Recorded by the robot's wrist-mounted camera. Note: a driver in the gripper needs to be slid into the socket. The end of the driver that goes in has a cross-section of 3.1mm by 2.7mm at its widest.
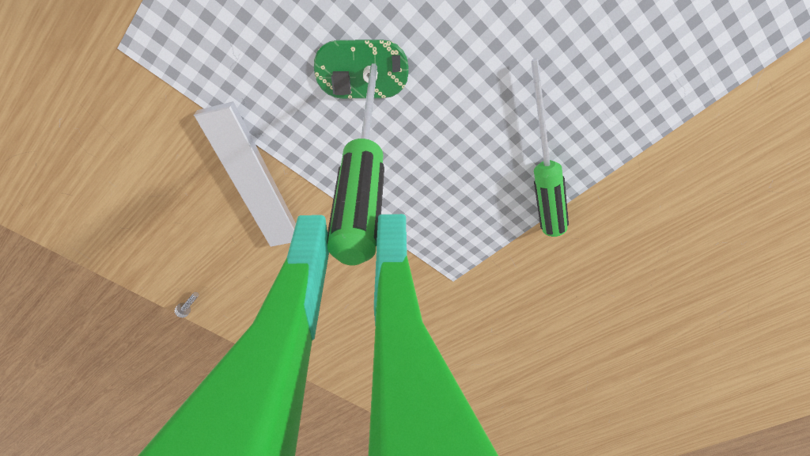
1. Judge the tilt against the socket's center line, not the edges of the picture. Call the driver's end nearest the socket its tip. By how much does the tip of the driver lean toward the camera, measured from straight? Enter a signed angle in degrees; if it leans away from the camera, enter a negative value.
10°
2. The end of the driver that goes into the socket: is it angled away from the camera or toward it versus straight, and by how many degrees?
Toward the camera, 10°
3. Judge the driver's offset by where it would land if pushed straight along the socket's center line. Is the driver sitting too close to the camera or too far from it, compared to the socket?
Too close
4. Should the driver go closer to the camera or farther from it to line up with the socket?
Farther
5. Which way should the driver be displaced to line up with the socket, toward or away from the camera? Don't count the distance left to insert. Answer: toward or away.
away
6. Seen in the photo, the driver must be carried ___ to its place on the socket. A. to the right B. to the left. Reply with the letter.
B
